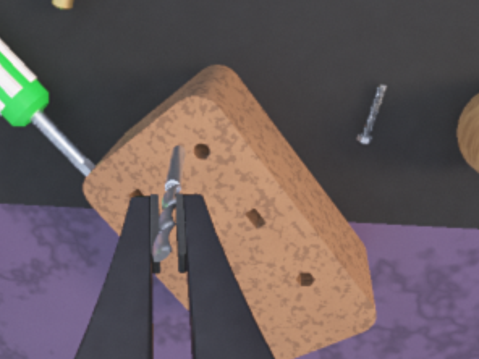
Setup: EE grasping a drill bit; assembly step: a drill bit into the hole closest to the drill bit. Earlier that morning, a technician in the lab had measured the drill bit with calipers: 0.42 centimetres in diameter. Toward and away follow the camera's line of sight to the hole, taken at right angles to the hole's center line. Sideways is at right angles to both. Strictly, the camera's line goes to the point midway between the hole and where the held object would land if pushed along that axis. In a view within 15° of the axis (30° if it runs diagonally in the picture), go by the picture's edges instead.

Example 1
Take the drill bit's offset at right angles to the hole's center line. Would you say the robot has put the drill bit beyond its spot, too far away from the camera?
No
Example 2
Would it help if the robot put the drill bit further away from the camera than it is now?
Yes
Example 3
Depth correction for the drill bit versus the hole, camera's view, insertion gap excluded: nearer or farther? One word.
farther
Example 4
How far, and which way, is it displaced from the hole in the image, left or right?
6.5 mm left
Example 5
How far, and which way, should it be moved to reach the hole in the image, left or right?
6.5 mm right
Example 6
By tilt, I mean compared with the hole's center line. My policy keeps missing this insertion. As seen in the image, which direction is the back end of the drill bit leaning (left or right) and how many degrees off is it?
Right, 8 degrees
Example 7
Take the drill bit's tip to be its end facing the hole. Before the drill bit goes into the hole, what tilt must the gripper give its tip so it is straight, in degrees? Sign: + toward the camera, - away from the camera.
+5°
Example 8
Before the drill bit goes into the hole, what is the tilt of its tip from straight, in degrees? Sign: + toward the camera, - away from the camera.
-5°
